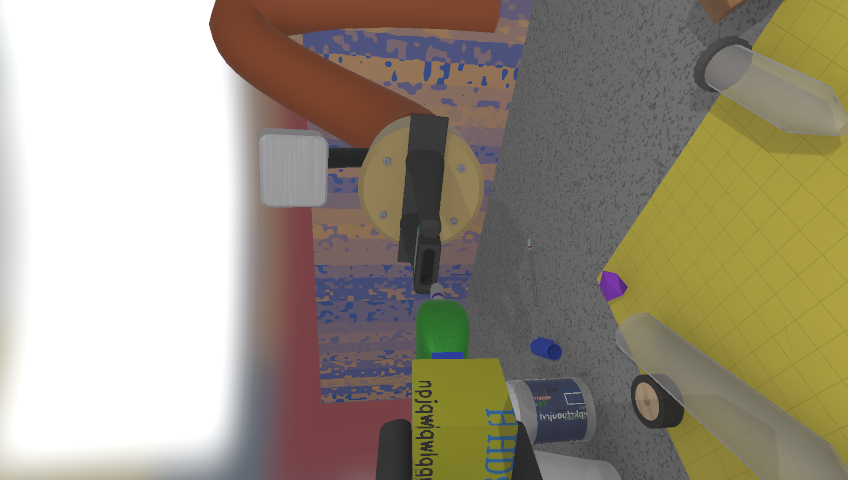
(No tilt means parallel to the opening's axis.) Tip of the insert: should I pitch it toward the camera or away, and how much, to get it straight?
Away, 2.7°

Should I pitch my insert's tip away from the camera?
Yes.

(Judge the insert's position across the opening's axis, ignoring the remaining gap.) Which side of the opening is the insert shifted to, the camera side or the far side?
The far side, 0.9 mm.

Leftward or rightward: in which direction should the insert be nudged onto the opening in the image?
Leftward

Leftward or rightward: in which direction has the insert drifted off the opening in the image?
Rightward

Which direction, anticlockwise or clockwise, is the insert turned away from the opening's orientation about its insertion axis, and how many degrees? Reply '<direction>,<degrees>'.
anticlockwise,5.1
